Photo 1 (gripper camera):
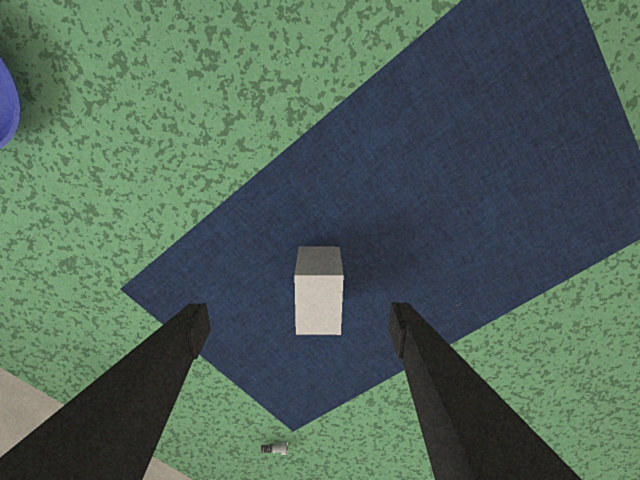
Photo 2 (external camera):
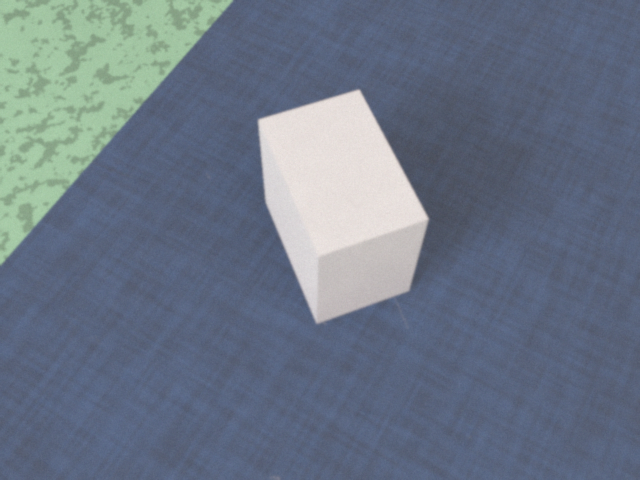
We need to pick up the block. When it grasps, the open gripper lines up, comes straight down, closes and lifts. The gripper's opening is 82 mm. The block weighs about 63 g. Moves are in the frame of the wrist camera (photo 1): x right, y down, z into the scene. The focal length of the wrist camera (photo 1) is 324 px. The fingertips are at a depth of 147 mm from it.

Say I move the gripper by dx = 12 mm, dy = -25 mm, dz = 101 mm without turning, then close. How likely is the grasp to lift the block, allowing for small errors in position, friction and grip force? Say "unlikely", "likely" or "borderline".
likely

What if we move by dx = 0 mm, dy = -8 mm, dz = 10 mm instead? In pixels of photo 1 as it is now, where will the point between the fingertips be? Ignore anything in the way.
(300, 294)

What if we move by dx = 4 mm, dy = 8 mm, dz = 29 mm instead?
(310, 317)

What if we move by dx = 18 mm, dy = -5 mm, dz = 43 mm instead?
(335, 289)

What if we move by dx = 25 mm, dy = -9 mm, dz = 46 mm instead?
(346, 282)
